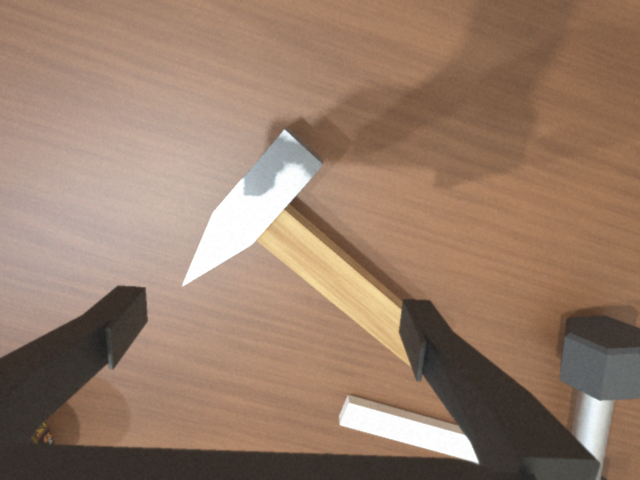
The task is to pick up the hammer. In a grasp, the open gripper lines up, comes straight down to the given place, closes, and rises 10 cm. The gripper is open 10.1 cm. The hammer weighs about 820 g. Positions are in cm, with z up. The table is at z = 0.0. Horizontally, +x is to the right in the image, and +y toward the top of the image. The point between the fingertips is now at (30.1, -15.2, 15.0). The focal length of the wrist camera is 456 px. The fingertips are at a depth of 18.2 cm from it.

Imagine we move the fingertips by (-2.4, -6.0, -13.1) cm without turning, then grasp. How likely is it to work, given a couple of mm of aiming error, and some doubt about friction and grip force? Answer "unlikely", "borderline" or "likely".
unlikely
